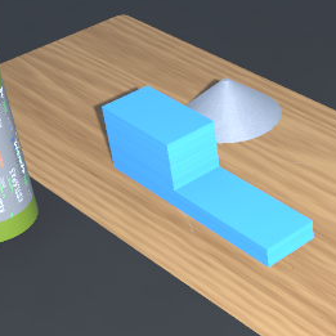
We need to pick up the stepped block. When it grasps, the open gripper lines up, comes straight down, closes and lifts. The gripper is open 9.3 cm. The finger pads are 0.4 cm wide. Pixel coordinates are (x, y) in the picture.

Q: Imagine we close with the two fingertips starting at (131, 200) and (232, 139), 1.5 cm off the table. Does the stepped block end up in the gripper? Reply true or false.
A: true
